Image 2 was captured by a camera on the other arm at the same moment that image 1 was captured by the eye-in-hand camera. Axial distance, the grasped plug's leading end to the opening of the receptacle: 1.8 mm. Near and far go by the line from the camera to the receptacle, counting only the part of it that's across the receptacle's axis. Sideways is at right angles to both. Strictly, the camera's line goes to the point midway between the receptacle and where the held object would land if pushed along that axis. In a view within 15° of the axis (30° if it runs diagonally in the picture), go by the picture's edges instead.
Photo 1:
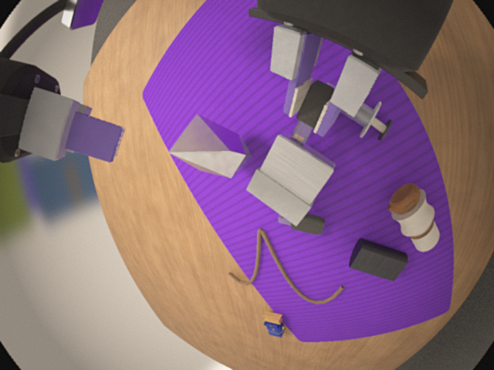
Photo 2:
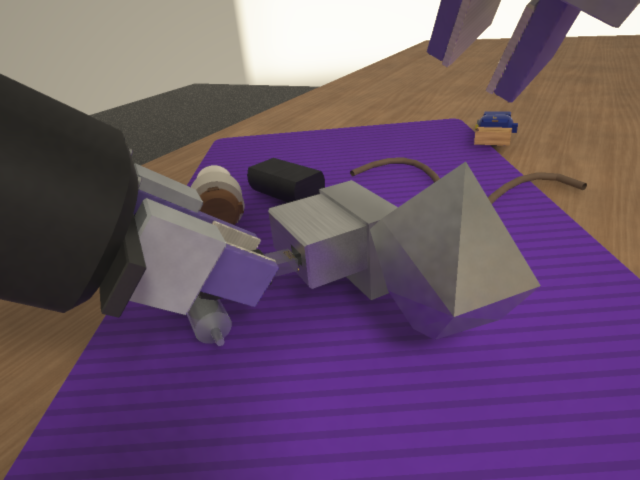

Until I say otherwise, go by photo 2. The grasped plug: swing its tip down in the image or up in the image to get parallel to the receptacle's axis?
Up
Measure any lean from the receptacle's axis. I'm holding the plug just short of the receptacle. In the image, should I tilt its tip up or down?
Up
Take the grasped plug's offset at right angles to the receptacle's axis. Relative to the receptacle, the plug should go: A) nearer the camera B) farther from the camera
A
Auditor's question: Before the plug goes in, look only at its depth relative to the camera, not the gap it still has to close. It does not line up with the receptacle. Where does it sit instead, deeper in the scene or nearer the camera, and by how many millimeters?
Deeper in the scene, 1.4 mm
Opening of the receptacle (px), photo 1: (296, 141)
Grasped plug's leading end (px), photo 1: (298, 139)
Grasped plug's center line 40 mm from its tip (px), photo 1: (321, 94)
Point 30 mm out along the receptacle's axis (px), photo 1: (315, 108)
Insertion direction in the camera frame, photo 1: [-0.39, 0.77, 0.51]
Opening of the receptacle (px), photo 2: (296, 254)
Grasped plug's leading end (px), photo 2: (293, 259)
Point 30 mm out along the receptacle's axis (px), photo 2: (239, 273)
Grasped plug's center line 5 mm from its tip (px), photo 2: (284, 261)
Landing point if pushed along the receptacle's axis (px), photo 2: (296, 258)
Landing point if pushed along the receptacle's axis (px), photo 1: (297, 141)
